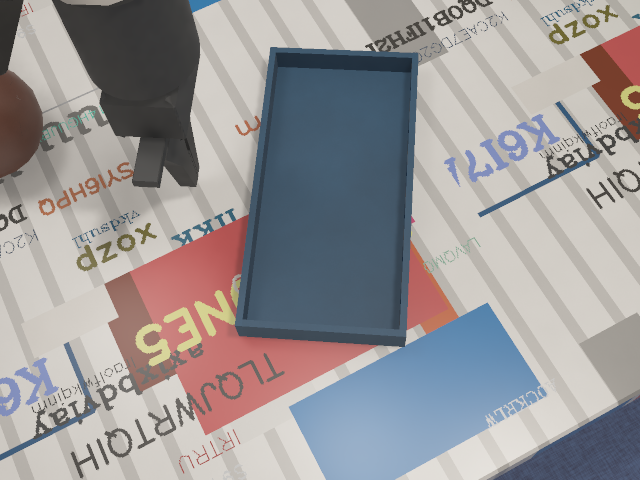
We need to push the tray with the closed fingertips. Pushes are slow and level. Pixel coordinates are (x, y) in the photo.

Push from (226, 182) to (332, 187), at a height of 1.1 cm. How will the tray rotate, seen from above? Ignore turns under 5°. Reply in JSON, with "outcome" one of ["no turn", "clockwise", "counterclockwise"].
{"outcome": "no turn"}
